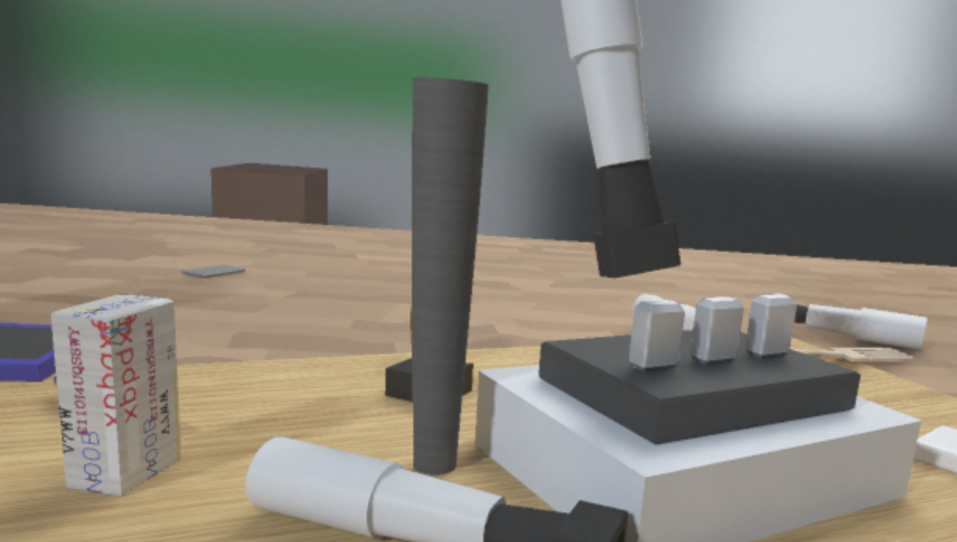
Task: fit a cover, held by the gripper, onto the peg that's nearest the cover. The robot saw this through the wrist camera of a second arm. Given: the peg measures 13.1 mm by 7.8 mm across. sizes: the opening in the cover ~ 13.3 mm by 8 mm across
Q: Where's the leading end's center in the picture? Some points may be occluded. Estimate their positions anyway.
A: [639, 271]

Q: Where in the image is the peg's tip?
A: [660, 302]

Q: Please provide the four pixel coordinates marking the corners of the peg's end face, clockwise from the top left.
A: [640, 301], [669, 299], [681, 303], [651, 305]

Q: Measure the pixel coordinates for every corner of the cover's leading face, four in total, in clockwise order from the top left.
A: [598, 276], [662, 264], [682, 265], [614, 278]

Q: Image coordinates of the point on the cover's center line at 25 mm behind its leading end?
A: [625, 179]

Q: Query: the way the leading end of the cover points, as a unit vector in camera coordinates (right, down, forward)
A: [0.17, 0.97, 0.16]

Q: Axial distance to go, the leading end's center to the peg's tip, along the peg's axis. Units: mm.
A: 8.1 mm

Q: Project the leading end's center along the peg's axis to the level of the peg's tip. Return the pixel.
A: [636, 300]

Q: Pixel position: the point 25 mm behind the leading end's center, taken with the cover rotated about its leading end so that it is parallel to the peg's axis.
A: [649, 178]

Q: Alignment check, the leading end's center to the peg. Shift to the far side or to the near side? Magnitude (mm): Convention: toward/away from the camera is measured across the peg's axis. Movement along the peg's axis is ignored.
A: Hard to tell from this view: probably between 3.0 mm to the near side and 7.0 mm to the far side. I'd look again from closer, or from another side.

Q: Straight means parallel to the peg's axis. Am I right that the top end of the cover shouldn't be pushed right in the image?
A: No

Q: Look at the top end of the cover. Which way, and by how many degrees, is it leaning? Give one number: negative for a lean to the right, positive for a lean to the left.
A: +14.7°

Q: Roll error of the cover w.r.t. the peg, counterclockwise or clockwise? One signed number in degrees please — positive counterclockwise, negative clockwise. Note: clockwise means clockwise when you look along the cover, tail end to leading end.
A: -16.7

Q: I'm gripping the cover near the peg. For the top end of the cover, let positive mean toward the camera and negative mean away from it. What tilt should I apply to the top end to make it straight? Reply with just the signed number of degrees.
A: 3.4

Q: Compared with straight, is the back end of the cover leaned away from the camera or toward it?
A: Away from the camera
